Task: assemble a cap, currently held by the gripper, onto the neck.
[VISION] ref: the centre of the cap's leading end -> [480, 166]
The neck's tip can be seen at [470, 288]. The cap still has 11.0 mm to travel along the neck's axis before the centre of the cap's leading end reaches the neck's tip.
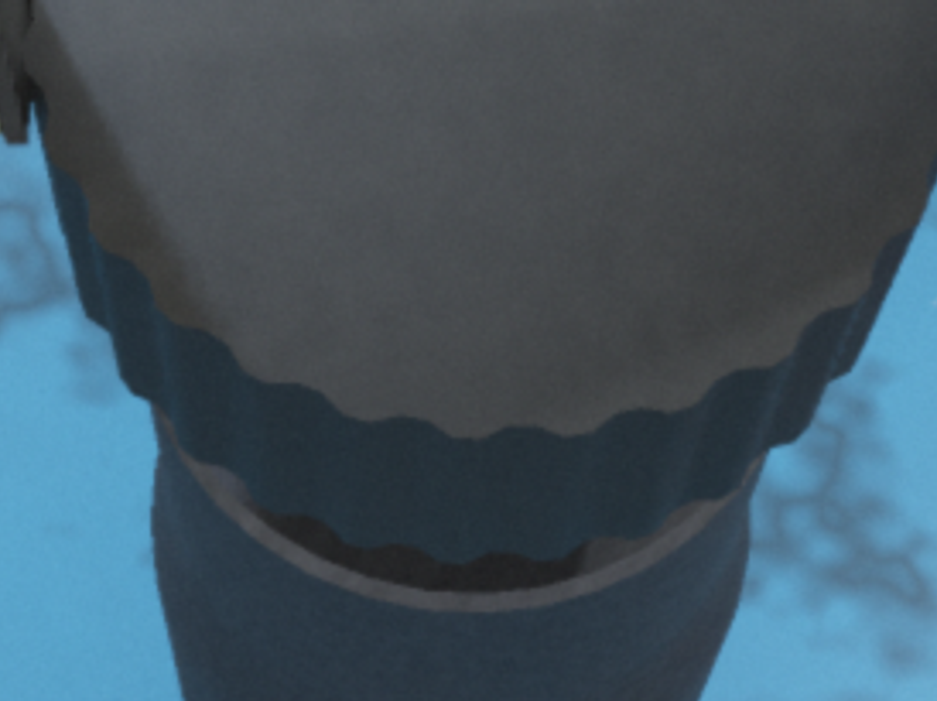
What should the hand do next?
It's lined up and straight, so slide it straight on.
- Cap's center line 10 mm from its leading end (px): [494, 26]
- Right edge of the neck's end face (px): [793, 315]
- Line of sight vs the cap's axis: 32.6 degrees
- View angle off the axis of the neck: 29.6 degrees
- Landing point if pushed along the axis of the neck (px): [469, 291]
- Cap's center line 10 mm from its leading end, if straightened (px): [493, 27]
